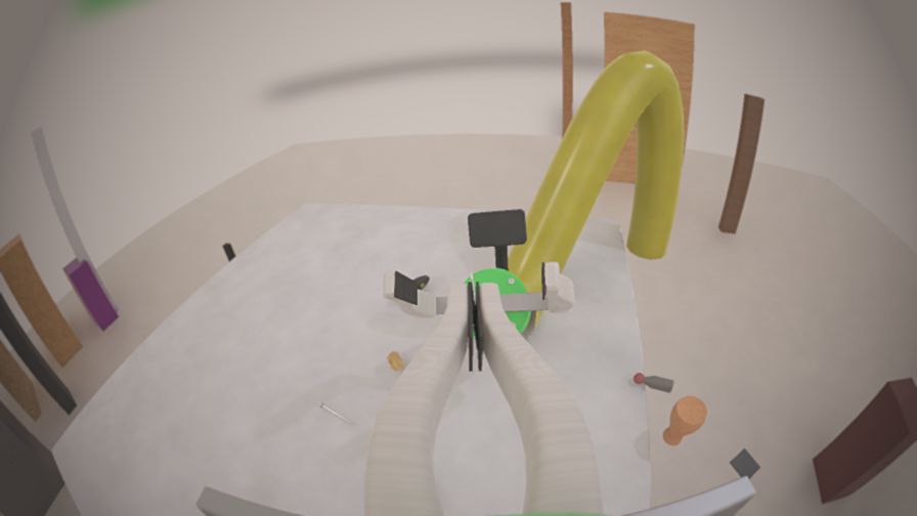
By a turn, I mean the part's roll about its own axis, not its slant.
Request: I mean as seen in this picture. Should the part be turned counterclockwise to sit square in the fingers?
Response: no

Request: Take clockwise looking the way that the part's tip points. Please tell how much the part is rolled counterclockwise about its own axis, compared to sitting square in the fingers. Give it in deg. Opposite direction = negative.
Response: 7

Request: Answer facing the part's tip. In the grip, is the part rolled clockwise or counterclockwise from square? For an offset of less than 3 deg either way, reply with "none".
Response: clockwise
